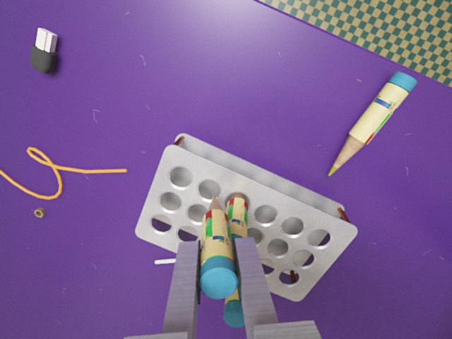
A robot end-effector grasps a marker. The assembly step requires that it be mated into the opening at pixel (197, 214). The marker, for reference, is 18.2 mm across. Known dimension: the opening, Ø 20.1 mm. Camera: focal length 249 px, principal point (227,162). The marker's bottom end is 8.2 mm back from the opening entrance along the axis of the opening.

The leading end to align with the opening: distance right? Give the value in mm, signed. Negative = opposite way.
-9.1
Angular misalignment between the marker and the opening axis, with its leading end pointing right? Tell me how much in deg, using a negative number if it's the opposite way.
-7
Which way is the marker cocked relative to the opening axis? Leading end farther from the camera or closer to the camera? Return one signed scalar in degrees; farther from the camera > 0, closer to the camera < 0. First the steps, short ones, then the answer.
Leading end at (214,195)
50 mm back along its center line: (216,227)
If it were straight, that would be at (204,233)
The difference has a component of 8.3 px closer to the camera
At about 1.23 px/mm, that's 8.3 / 1.23 = 6.7 mm
Its tail end leans asin(6.7 / 50) = 8° that way, so its leading end points farther from the camera
Answer: 8
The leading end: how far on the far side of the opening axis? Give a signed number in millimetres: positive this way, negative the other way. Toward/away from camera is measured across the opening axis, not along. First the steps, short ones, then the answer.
Leading end at (214,195), opening at (197,214)
Gap along the axis ≈ 8.2 mm
Pushed straight in, it lands at (215,191)
Its miss has a component of 27.2 px closer to the camera
Scale that way ≈ 0.95 px/mm
Offset = 27.2 / 0.95 = 28.6 mm
Answer: -28.6
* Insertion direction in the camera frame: [0.09, -0.38, 0.92]
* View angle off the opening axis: 36°
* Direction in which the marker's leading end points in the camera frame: [-0.07, -0.29, 0.95]
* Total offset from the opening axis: 30.1 mm
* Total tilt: 11°
